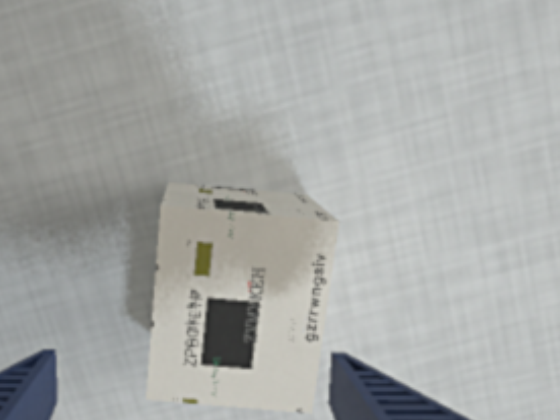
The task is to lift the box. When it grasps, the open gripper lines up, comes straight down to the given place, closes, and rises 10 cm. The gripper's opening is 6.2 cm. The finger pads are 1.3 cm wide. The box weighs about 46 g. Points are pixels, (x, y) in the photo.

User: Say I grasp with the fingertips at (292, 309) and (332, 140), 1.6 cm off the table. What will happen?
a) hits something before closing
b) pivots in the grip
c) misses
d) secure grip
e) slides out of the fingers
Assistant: a
